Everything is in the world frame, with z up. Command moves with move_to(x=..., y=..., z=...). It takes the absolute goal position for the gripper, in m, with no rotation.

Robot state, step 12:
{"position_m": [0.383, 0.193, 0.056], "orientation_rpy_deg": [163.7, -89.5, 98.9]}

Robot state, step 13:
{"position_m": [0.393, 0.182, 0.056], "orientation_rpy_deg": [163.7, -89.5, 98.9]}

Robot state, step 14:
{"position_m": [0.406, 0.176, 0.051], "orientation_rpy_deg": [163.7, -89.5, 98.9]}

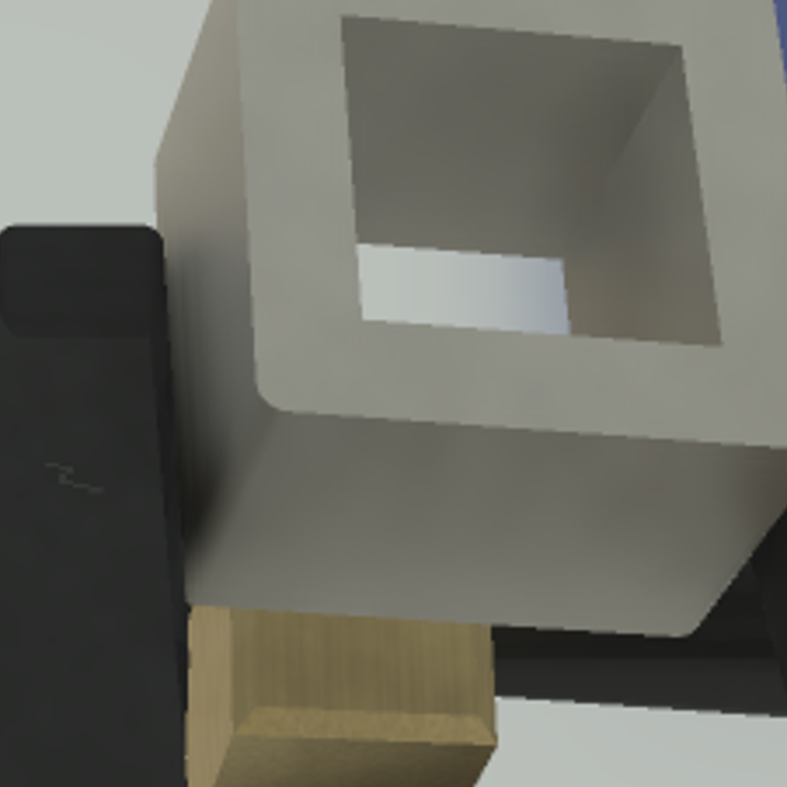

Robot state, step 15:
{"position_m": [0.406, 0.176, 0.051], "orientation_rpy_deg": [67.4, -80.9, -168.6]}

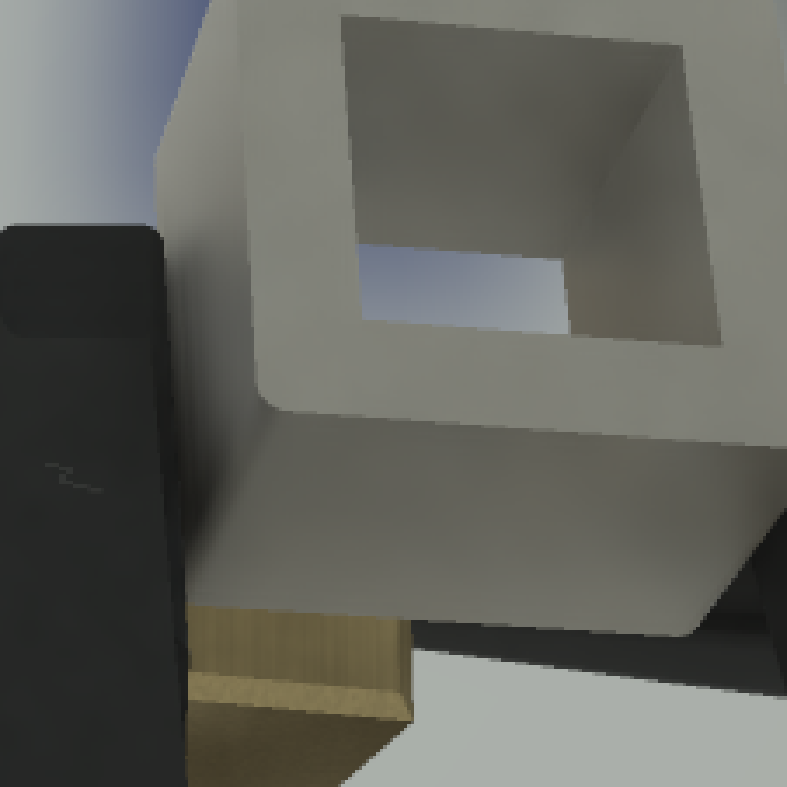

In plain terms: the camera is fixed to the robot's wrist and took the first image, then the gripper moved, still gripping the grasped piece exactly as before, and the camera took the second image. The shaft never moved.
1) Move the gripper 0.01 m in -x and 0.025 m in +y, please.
move_to(x=0.396, y=0.201, z=0.051)

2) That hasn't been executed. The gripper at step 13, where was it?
[0.393, 0.182, 0.056]

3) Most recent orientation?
[67.4, -80.9, -168.6]
